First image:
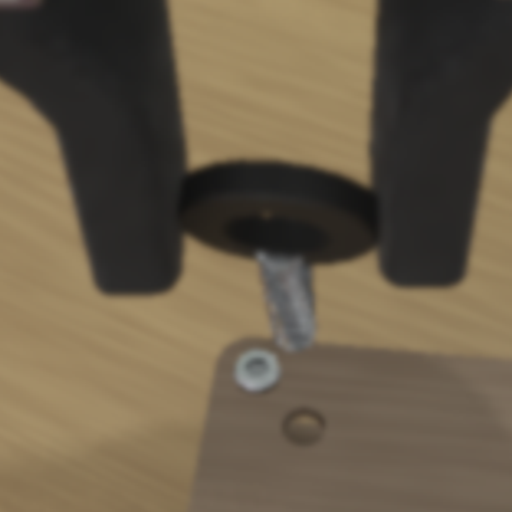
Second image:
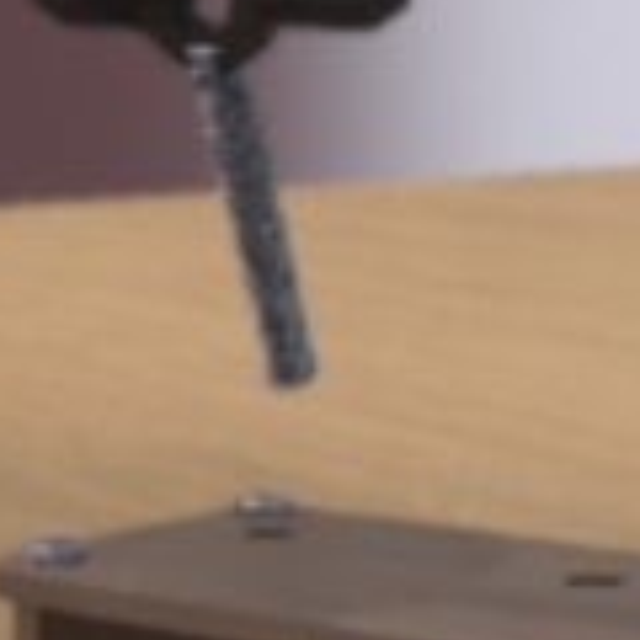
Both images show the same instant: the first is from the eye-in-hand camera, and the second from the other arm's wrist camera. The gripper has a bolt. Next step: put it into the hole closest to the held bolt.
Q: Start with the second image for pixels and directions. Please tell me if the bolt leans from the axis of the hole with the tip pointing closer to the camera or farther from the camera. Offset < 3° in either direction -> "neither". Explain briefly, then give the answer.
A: If it were straight, the bolt would be seen about 82° from end-on
It's seen about 68° from end-on
Its top leans 82 - 68 = 14° closer to the camera, so its tip points farther from the camera
Answer: farther
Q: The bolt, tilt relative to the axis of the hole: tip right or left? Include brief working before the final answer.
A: Tip at [293, 380]
30 mm back along its center line: [219, 64]
If it were straight, that would be at [287, 40]
The difference has a component of 67.6 px left
At about 11.57 px/mm, that's 67.6 / 11.57 = 5.8 mm
Its top leans asin(5.8 / 30) = 11° that way, so its tip points right
Answer: right
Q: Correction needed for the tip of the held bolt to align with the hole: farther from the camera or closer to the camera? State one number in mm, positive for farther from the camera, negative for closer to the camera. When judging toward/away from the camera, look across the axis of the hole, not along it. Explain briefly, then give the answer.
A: The second image: tip at [293, 380], hole at [270, 534]
The first image: tip at [294, 331], hole at [303, 426]
Let g be the gap along the axis, d the offset away from the second image's camera, and s the offset to the right in the second image
s ≈ 2.3 mm
In the second image it looks 13.7 mm out along the axis: 0.98 g + 0.19 d = 13.7
In the first image it looks 10.7 mm out along the axis: 0.46 g + 0.74 d + 0.5 s = 10.7
Solving: g = 13.1 mm, d = 4.8 mm
Answer: -4.8
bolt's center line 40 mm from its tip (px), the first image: [277, 205]
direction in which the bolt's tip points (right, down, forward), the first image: [0.03, 0.29, 0.96]
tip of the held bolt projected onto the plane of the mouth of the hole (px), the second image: [296, 523]
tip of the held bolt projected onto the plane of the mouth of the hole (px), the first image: [296, 388]
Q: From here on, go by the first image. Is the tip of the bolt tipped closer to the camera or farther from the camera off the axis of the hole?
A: farther
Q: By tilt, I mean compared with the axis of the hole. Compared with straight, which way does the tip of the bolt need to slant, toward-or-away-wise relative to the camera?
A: Toward the camera
